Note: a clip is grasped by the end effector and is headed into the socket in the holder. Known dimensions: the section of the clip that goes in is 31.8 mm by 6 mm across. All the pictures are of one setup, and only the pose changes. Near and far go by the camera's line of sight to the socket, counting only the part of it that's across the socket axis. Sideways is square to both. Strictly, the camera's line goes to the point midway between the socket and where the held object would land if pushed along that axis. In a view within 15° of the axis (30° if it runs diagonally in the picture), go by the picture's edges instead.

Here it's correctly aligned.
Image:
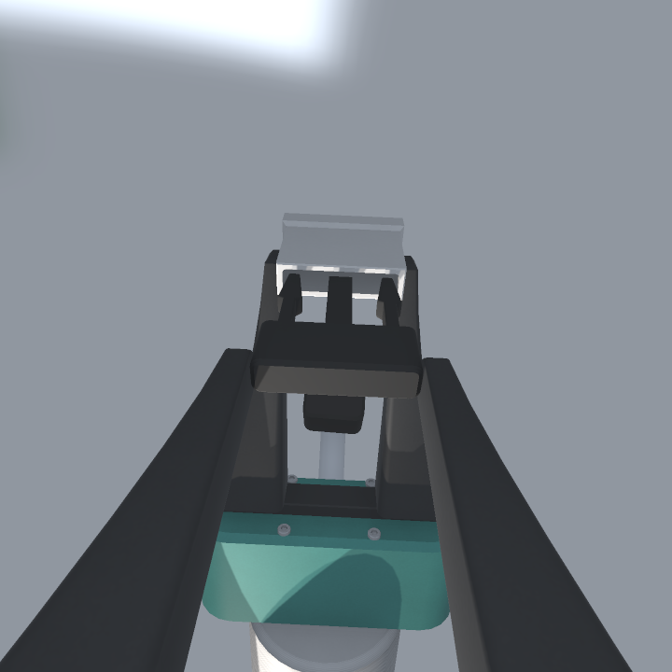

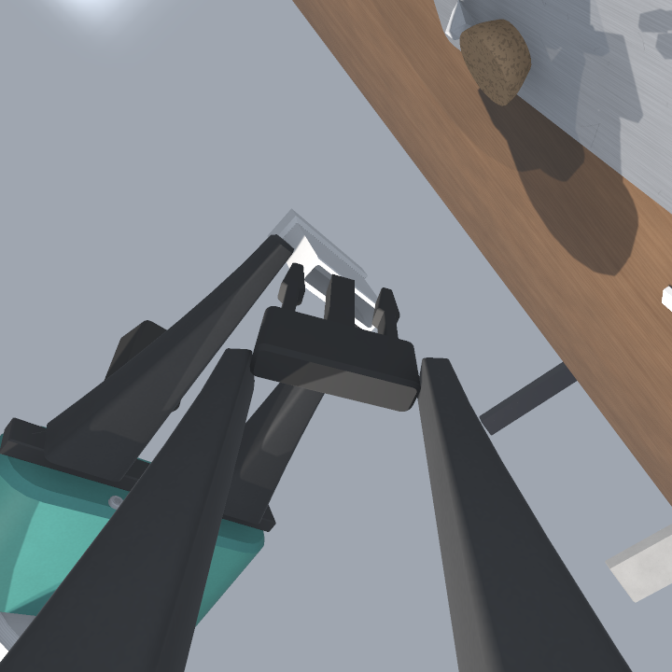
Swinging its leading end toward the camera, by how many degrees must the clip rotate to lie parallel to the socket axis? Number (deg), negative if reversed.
+10

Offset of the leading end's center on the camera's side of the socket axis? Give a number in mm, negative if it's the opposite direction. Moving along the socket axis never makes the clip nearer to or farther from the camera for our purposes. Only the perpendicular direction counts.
+16.5
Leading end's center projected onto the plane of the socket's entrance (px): [324, 259]
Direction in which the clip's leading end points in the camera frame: [0.03, -0.57, 0.82]
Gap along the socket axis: 16.0 mm

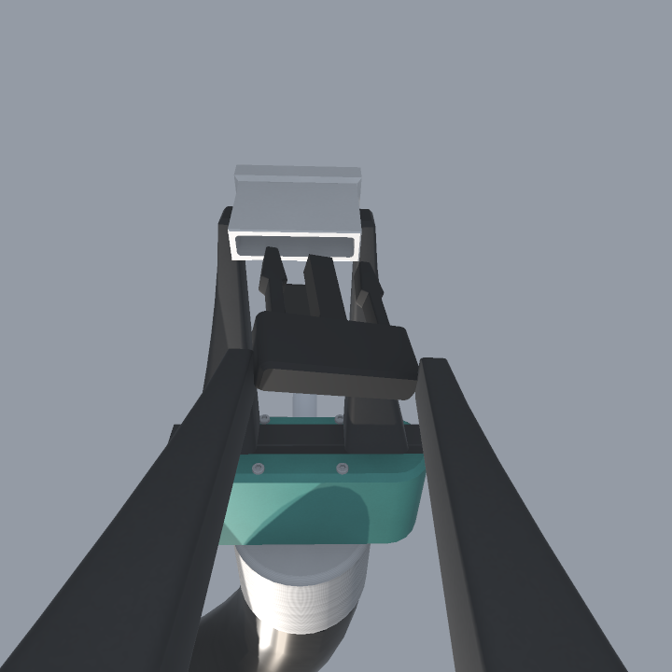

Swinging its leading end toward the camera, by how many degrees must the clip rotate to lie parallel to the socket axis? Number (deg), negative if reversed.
0

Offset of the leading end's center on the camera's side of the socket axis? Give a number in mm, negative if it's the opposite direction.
-0.1
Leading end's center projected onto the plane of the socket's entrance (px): [317, 248]
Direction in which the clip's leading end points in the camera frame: [-0.15, -0.71, 0.69]
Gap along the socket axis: 7.1 mm

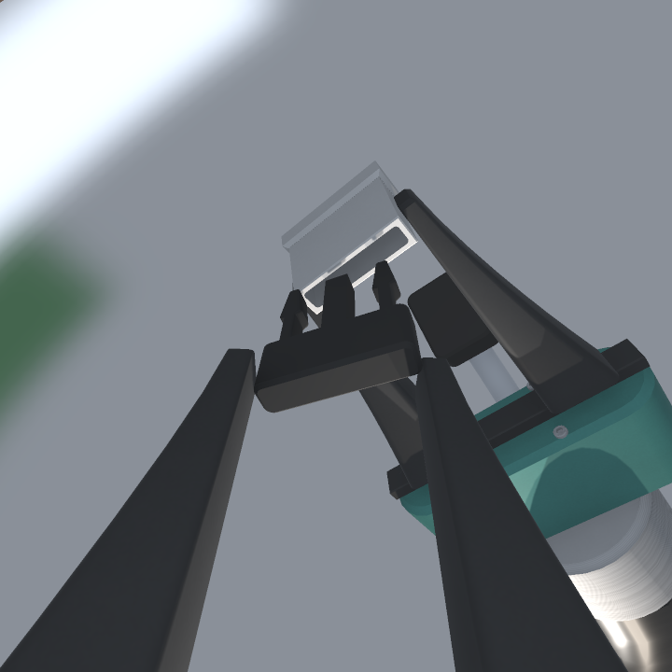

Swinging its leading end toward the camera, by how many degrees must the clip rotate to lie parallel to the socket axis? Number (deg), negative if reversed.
+7

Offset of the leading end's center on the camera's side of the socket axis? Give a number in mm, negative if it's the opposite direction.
-2.5
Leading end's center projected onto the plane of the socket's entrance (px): [339, 281]
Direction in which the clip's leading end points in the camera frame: [0.03, -0.57, 0.82]
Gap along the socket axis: 2.2 mm

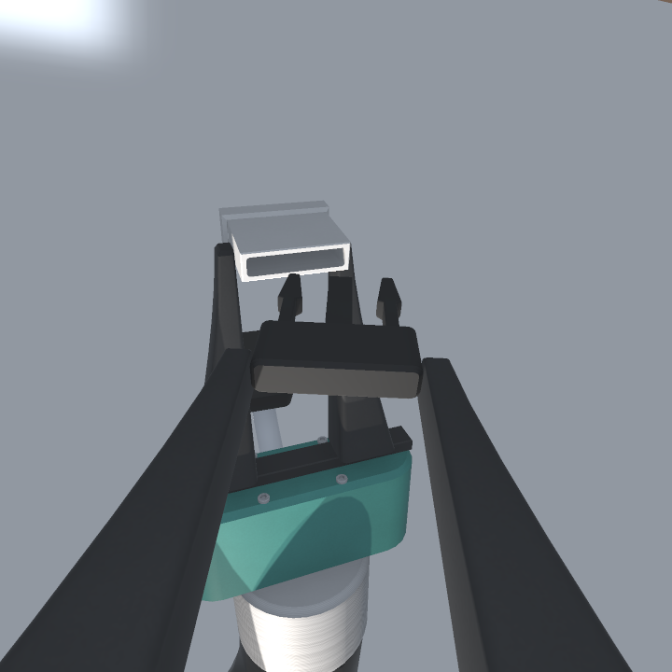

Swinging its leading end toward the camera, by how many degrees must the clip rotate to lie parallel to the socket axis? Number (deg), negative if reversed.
+11

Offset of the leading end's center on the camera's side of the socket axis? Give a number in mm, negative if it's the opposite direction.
+1.8
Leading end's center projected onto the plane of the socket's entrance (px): [313, 245]
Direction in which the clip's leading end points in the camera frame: [0.03, -0.57, 0.82]
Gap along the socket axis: 25.7 mm

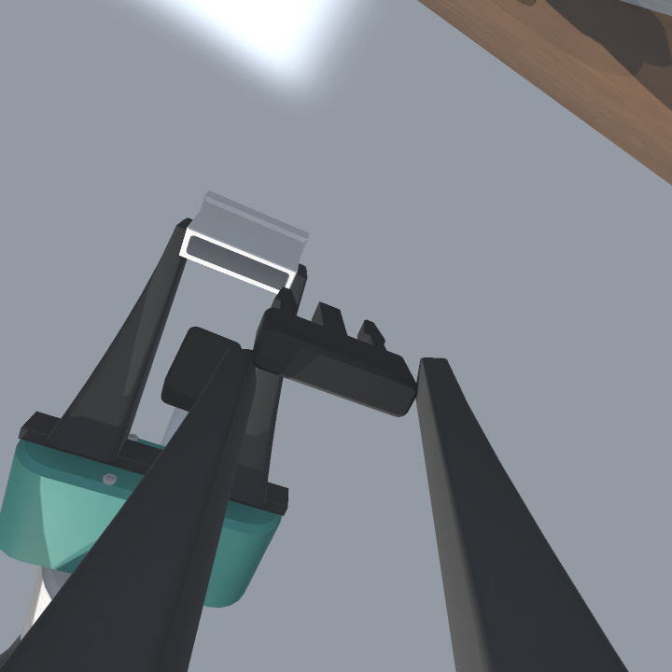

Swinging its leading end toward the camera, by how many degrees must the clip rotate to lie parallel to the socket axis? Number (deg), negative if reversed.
+11
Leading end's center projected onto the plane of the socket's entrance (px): [326, 282]
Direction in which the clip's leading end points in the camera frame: [-0.08, -0.36, 0.93]
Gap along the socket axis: 20.9 mm

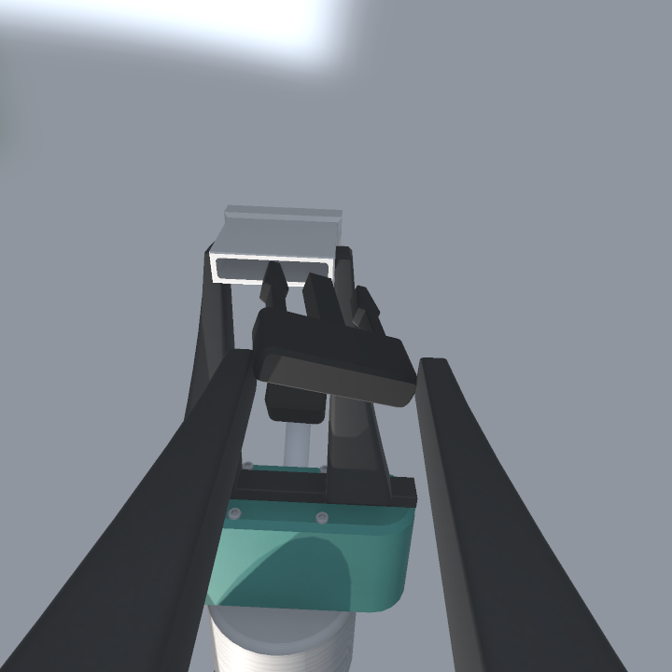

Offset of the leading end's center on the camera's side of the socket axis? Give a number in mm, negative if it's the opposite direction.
+3.6
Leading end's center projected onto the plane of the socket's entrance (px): [318, 269]
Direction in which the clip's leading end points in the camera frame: [-0.15, -0.58, 0.80]
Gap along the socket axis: 8.4 mm

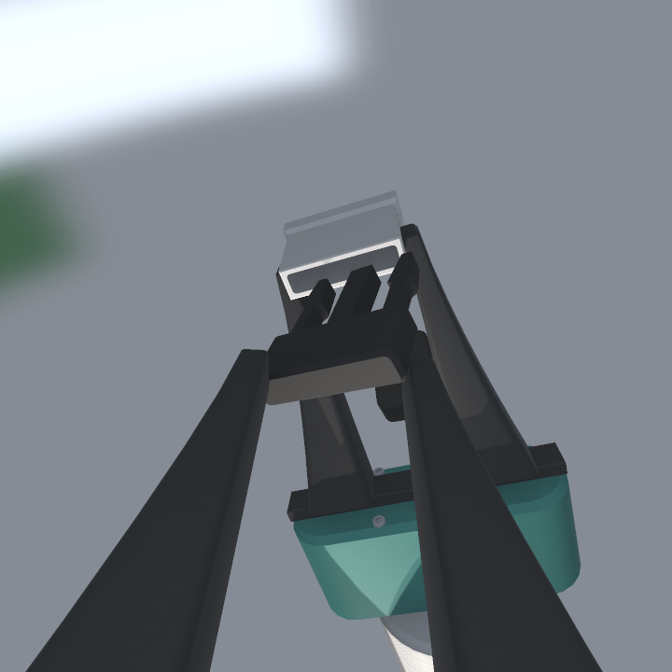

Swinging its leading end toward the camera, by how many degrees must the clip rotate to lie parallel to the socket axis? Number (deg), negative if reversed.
-6

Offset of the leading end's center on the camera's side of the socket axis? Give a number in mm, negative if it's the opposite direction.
+2.0
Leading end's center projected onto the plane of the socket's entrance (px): [366, 263]
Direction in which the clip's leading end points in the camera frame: [0.27, -0.63, 0.73]
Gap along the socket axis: 7.4 mm
